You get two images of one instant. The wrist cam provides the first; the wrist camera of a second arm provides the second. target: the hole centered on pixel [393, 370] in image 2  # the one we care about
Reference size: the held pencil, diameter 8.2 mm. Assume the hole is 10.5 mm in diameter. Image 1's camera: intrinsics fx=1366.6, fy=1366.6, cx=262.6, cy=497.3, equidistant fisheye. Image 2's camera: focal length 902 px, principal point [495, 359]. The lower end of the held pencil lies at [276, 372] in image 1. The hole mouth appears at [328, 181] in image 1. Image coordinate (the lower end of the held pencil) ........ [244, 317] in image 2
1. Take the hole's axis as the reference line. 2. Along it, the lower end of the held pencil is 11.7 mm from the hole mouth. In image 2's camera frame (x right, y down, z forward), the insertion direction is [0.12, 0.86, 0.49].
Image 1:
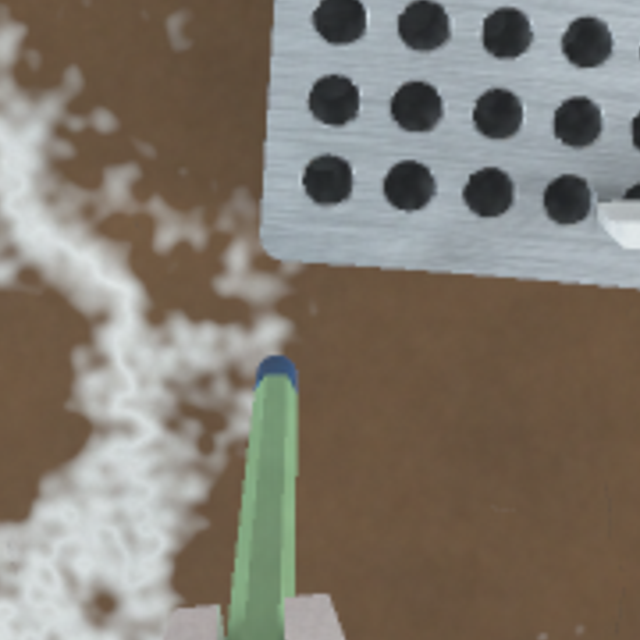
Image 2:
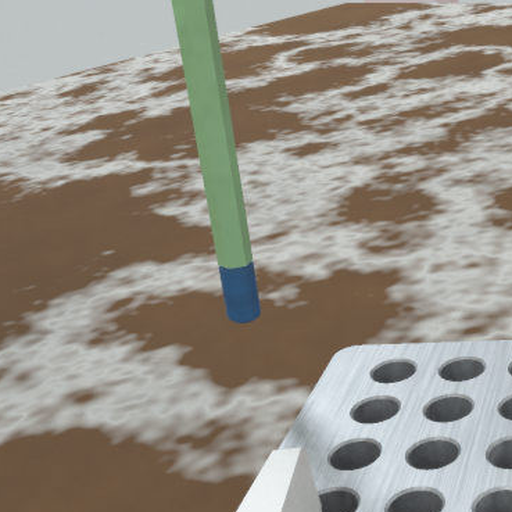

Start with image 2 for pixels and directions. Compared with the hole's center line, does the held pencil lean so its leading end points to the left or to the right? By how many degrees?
6° left
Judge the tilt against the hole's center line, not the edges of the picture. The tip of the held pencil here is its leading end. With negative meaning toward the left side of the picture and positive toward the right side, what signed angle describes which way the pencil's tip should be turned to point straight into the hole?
+6°
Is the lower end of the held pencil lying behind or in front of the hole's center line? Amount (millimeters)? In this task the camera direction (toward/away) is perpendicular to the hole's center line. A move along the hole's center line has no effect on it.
23 mm behind
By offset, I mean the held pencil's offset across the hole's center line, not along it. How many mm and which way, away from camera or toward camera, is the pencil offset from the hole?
23 mm away from the camera.
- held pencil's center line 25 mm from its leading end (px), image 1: [274, 407]
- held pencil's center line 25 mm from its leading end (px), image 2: [229, 222]
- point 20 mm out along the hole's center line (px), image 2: [378, 295]
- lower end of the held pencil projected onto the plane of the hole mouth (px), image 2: [256, 358]
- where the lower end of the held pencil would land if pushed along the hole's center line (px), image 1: [276, 353]
